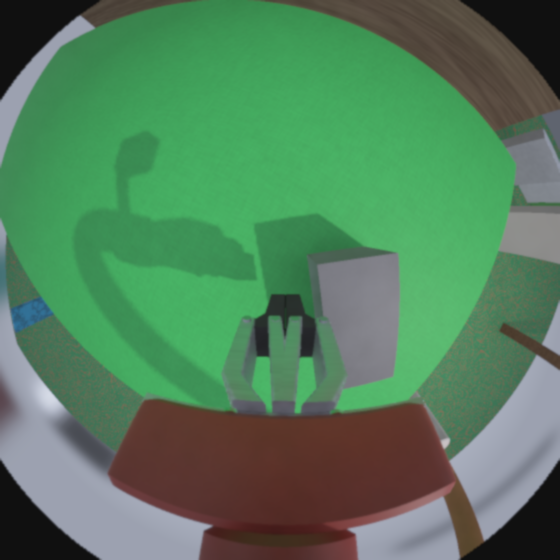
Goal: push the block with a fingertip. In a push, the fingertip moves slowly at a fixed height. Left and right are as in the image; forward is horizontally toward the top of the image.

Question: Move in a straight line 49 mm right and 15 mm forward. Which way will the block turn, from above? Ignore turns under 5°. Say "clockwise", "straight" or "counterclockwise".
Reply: clockwise
